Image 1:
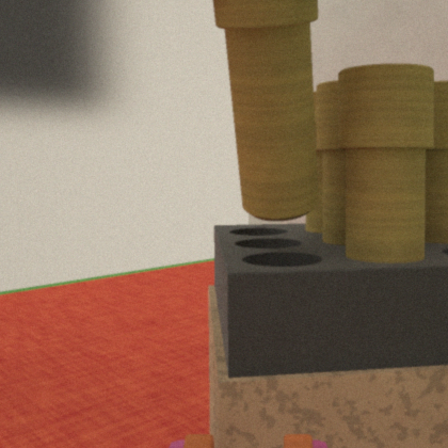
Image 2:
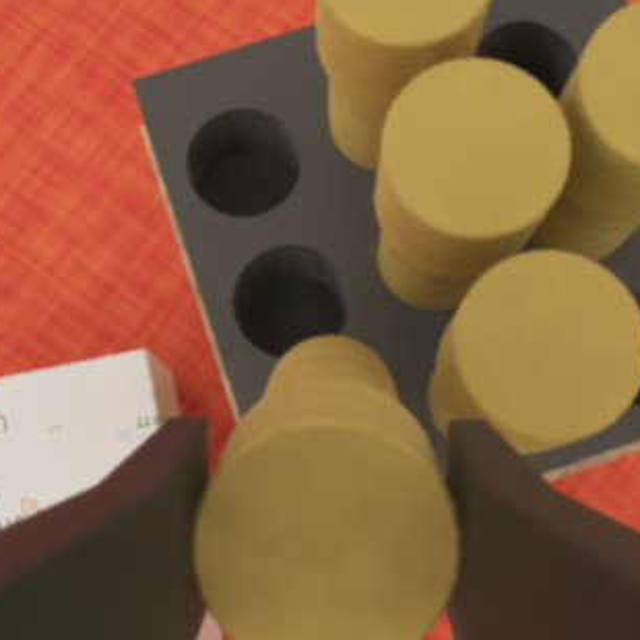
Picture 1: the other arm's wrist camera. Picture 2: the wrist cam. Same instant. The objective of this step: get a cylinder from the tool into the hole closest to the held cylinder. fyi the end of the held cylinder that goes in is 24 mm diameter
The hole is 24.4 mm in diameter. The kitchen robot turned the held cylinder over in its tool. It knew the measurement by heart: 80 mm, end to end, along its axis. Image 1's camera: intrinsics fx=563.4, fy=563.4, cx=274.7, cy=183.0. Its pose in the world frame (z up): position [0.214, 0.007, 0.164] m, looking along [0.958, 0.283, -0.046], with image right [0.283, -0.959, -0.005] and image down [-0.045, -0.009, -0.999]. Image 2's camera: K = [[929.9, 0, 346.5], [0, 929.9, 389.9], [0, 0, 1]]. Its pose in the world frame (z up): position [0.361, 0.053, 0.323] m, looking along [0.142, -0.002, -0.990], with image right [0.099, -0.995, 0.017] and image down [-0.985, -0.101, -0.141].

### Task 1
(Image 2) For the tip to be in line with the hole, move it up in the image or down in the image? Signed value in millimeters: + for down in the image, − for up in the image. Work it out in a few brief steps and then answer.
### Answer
Tip at (331, 396), hole at (340, 446)
Gap along the axis ≈ 14.8 mm
Pushed straight in, it lands at (331, 406)
Its miss has a component of 39.6 px up in the image
Scale that way ≈ 4.85 px/mm
Offset = 39.6 / 4.85 = 8.2 mm
Final answer: +8.2
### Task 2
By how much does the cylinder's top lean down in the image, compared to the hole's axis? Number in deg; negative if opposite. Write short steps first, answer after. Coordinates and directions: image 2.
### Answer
Tip at (331, 396)
50 mm back along its center line: (328, 471)
If it were straight, that would be at (330, 348)
The difference has a component of 120.9 px down in the image
At about 7.25 px/mm, that's 120.9 / 7.25 = 16.7 mm
Its top leans asin(16.7 / 50) = 20° that way, so its tip points up in the image
Final answer: +20
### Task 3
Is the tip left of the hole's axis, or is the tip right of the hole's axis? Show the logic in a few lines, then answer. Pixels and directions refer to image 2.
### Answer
Tip at (331, 396), hole at (340, 446)
Gap along the axis ≈ 14.8 mm
Pushed straight in, it lands at (331, 406)
Its miss has a component of 9.3 px left
Scale that way ≈ 4.88 px/mm
Offset = 9.3 / 4.88 = 1.9 mm
Final answer: left
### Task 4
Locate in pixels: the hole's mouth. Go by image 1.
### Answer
(282, 258)
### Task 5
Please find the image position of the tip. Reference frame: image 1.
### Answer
(280, 207)
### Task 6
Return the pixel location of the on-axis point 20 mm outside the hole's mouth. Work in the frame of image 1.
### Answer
(282, 192)
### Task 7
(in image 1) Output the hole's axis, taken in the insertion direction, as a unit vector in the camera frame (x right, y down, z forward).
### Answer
[0.00, 1.00, 0.05]
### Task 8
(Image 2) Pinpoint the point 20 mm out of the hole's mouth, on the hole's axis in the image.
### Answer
(341, 437)
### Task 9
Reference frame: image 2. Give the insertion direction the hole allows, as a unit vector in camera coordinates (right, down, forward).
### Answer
[-0.02, 0.14, 0.99]
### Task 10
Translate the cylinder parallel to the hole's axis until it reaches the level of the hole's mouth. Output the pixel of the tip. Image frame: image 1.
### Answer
(280, 254)
